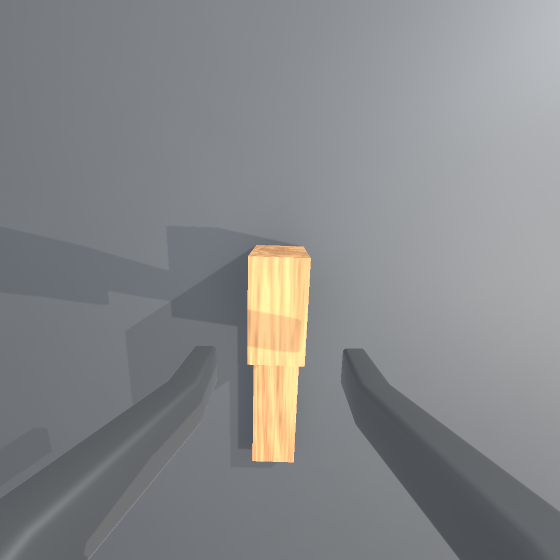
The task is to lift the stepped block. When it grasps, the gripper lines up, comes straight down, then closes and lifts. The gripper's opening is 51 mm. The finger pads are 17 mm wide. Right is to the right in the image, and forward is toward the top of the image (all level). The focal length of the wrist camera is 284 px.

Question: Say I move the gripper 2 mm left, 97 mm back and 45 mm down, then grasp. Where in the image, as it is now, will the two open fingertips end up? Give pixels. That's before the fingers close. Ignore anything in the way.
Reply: [237, 463] and [317, 464]

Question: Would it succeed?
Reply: No

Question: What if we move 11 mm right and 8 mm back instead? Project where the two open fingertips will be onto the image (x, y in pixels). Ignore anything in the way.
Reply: [244, 381] and [367, 383]
